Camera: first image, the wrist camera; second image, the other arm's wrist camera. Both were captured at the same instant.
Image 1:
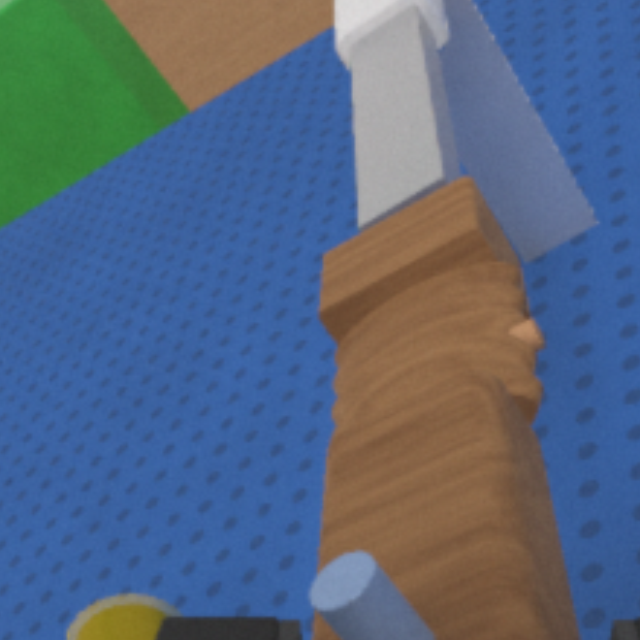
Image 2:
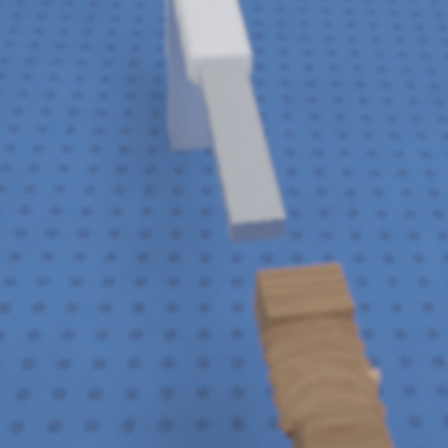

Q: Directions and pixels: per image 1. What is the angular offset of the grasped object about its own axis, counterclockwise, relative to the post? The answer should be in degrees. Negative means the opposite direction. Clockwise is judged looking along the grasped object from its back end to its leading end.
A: -2

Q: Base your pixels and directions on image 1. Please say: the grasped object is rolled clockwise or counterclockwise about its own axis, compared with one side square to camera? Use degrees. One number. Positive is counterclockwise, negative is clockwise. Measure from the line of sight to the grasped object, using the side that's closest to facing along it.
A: 26

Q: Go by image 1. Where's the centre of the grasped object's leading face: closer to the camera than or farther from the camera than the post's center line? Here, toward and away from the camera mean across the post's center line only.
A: closer

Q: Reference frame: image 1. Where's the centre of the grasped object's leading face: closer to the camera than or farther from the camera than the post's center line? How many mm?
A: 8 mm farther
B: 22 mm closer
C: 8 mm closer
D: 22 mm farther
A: C

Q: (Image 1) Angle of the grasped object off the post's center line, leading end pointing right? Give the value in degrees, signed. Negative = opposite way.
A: 2

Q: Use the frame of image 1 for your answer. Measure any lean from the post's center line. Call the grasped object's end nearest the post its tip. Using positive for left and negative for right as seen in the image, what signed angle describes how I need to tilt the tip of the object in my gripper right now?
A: 2°

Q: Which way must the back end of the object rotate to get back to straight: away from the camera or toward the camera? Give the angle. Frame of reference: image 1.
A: Away from the camera, 4°

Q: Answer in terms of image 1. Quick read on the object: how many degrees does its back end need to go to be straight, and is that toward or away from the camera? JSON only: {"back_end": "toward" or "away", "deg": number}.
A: {"back_end": "away", "deg": 4}
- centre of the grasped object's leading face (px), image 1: [421, 260]
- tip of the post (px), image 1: [413, 223]
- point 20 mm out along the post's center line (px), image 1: [423, 303]
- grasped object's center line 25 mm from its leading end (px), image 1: [429, 377]
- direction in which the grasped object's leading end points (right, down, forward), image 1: [0.00, -0.63, 0.78]
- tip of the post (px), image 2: [258, 230]
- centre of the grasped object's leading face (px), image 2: [295, 286]
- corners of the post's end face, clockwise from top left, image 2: [231, 223], [285, 217], [284, 237], [230, 243]
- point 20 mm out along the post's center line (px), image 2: [273, 294]
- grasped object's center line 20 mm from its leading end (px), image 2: [315, 356]
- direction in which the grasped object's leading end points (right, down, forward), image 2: [-0.22, -0.60, 0.77]
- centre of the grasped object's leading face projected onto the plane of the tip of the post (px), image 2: [275, 208]
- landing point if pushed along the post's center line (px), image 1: [410, 165]
